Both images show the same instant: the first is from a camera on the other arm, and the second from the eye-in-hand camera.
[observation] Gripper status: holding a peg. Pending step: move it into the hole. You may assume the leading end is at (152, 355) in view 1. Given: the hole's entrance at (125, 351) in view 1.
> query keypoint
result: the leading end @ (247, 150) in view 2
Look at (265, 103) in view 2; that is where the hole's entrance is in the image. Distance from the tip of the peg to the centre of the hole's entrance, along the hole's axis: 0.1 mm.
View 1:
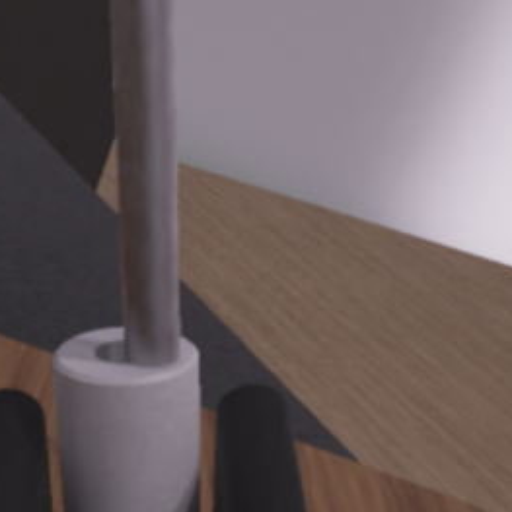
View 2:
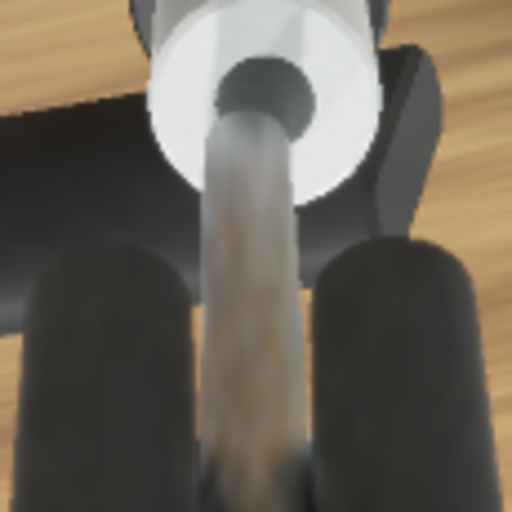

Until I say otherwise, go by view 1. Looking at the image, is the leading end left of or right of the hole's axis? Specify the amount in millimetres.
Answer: Right, 2.0 mm
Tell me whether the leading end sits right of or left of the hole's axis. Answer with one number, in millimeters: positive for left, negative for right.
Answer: -2.0
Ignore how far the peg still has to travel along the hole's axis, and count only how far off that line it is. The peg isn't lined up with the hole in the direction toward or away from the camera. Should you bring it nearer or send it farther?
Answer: Farther
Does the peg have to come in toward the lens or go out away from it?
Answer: out
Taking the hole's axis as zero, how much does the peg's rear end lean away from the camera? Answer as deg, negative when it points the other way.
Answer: 0
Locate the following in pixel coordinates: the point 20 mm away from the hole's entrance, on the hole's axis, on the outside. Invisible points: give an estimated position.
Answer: (114, 79)
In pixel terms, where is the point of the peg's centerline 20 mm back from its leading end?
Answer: (144, 80)
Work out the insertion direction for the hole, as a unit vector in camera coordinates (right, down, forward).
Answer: [0.00, 0.88, 0.48]
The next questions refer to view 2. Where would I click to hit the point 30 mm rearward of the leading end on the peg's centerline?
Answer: (254, 417)
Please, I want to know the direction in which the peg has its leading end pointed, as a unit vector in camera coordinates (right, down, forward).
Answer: [-0.08, -0.44, 0.89]
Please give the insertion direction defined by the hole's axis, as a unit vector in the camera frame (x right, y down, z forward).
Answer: [-0.08, -0.44, 0.89]
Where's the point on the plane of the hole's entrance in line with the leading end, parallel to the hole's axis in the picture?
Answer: (247, 149)
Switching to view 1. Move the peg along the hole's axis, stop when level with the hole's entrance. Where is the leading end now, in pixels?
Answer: (152, 357)
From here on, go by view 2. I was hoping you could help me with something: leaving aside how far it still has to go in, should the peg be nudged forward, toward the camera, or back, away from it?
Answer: forward
